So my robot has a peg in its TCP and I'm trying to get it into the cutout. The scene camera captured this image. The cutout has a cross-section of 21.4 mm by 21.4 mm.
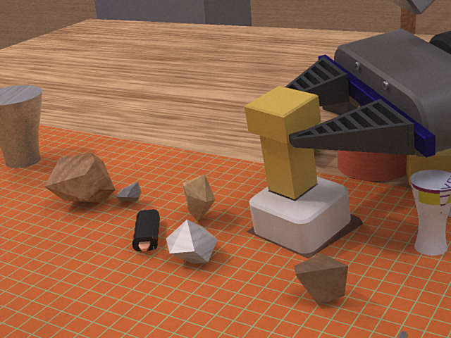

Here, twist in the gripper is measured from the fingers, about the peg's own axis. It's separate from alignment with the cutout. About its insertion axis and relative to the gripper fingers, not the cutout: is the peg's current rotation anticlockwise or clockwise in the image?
anticlockwise

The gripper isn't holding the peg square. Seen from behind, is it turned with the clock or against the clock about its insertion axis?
It's turned against the clock.
